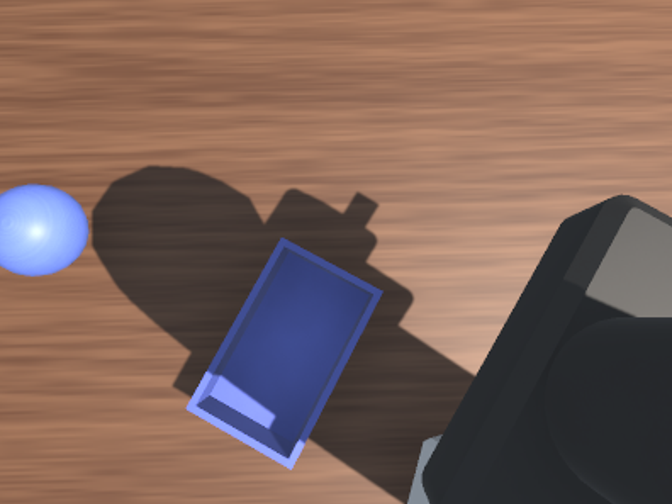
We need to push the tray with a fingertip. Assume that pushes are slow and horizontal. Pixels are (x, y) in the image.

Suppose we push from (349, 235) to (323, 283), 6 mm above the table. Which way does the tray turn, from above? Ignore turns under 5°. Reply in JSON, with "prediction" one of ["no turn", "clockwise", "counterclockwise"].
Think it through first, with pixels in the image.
In the image, it goes mostly down.
The center of mass is at (289, 345).
The push's line passes through the center of mass.
Pushing down, through the center of mass, slides it with almost no turn.
Answer: {"prediction": "no turn"}
